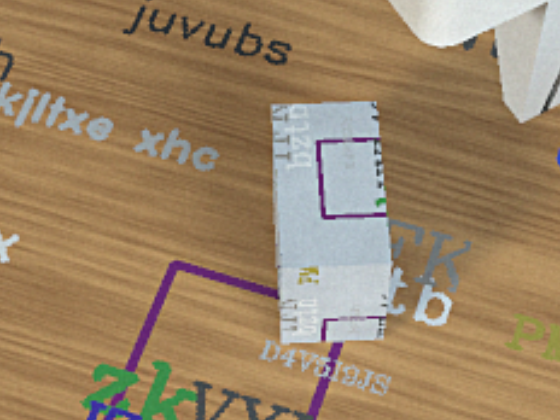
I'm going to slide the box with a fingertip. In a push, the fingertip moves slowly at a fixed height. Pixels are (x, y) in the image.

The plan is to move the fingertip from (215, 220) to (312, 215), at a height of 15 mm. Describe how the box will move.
It slides, and turns clockwise by about 35° (seen from above).

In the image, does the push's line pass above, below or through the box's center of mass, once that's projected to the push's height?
Above it

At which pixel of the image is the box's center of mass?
(328, 223)

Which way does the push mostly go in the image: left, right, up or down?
right
